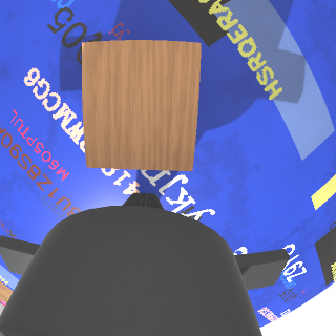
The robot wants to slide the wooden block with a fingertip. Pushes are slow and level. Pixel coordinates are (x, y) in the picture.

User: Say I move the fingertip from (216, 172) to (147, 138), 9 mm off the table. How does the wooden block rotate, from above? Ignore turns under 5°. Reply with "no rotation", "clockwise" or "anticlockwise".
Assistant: clockwise
